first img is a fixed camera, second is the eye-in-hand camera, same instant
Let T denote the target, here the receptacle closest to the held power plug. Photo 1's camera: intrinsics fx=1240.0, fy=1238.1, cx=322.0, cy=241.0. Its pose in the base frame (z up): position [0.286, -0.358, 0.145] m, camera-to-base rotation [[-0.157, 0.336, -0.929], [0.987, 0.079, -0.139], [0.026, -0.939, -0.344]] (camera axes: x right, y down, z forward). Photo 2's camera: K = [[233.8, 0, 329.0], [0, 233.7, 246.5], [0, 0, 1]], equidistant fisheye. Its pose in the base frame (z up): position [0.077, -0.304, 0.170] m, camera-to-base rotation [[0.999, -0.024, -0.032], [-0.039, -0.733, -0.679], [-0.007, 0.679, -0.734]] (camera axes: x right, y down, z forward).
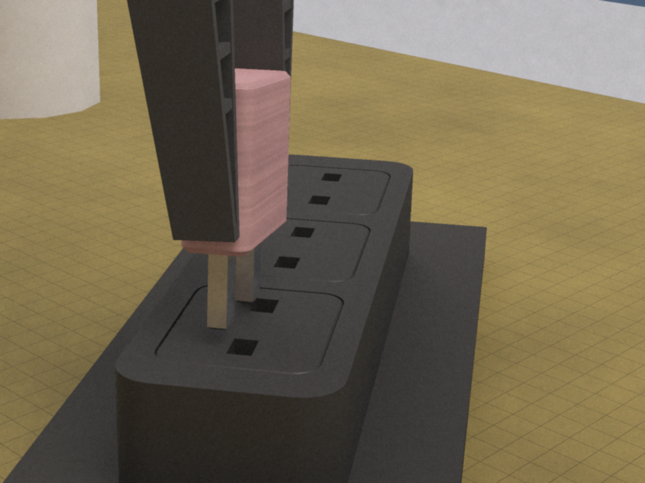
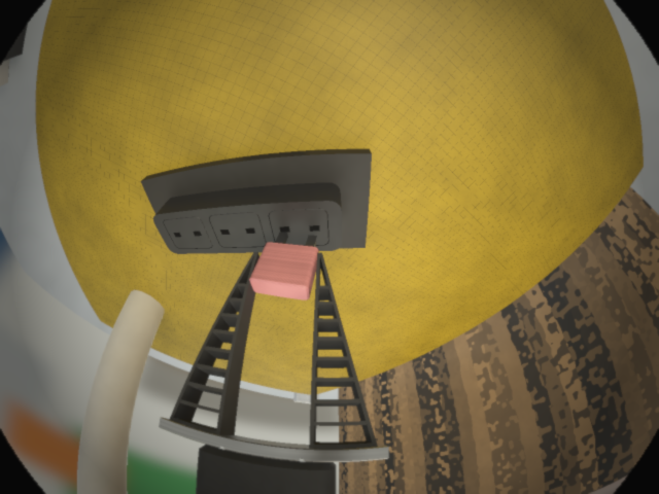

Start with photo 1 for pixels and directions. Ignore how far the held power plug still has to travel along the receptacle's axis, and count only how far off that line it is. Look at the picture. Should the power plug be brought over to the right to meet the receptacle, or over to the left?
right
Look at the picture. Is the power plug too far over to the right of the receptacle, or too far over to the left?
left
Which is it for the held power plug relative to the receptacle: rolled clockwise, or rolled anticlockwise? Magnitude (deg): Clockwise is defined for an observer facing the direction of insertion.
2° clockwise
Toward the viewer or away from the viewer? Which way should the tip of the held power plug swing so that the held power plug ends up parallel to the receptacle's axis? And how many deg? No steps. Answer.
8° away
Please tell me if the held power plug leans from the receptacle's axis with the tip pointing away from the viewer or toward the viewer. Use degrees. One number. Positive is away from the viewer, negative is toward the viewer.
-8
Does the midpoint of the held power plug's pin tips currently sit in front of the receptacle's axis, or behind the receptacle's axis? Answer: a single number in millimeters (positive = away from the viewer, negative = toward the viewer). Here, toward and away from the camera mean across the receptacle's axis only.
+2.1
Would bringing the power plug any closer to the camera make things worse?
No
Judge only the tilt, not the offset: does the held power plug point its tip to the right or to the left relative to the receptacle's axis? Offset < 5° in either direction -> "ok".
ok
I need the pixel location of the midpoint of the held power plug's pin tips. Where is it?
x=234, y=312
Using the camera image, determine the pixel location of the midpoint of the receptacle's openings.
x=254, y=325
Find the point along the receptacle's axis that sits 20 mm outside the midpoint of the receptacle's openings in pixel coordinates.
x=254, y=236
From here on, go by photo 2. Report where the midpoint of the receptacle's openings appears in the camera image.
x=299, y=228
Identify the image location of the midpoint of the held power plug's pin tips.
x=298, y=235
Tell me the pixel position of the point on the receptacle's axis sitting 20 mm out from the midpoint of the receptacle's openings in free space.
x=296, y=247
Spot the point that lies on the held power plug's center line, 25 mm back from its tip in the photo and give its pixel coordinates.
x=289, y=260
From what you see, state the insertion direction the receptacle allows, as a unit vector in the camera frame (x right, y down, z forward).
[0.01, -0.68, 0.73]
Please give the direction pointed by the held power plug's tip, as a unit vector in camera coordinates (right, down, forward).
[0.15, -0.68, 0.71]
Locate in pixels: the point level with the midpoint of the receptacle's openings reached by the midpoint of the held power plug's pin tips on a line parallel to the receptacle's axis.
x=298, y=233
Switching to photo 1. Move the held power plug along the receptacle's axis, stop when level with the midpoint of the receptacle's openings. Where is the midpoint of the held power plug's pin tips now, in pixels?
x=234, y=321
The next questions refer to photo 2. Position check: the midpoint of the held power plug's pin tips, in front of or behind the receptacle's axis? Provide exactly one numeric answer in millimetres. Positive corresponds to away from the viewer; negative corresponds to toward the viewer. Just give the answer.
+4.6
